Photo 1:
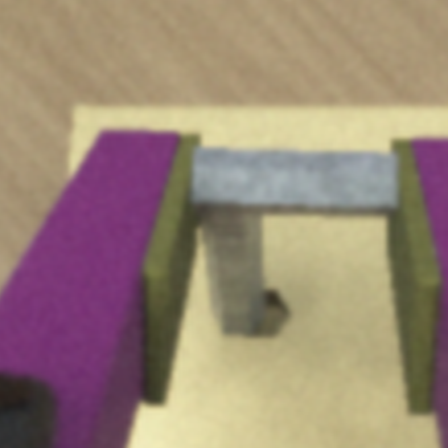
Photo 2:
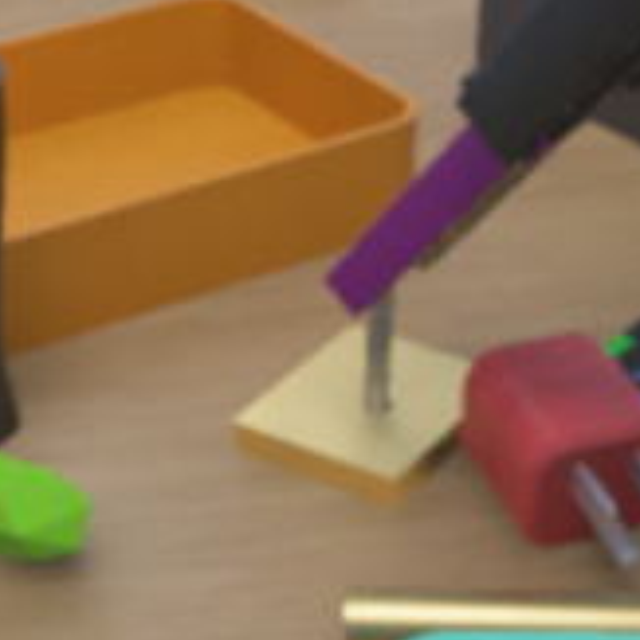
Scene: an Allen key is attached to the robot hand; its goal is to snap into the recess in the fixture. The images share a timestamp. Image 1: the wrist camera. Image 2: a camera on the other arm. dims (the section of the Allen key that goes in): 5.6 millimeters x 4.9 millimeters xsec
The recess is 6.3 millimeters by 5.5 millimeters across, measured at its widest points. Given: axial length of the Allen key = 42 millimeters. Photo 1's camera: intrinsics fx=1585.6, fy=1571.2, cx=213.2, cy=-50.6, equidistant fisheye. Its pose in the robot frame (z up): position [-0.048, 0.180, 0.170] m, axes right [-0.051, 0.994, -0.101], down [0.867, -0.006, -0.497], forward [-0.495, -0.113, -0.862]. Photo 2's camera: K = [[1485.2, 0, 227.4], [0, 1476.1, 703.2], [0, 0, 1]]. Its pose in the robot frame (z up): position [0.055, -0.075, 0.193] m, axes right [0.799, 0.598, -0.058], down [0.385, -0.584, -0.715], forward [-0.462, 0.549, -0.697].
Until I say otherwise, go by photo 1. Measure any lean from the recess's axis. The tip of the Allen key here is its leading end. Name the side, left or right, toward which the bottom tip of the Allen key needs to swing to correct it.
right

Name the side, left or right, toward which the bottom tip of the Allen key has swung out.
left

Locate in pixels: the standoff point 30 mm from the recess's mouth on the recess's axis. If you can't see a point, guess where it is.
[237, 218]

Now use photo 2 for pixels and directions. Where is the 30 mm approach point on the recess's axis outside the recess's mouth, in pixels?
[382, 282]

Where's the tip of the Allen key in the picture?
[375, 409]

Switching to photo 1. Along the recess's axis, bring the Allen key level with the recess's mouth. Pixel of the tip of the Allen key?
[238, 316]

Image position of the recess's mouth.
[261, 313]

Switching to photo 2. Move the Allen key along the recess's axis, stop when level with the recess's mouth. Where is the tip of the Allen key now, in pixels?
[375, 410]

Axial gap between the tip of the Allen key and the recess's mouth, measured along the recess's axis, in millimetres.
0 mm

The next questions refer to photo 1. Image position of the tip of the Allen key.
[238, 315]

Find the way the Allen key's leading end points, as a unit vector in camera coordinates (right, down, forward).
[0.04, 0.50, 0.87]

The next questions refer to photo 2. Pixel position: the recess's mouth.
[380, 405]

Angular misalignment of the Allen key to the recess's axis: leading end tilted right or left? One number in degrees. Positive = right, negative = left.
-2

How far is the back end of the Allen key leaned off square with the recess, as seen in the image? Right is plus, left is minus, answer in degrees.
2°
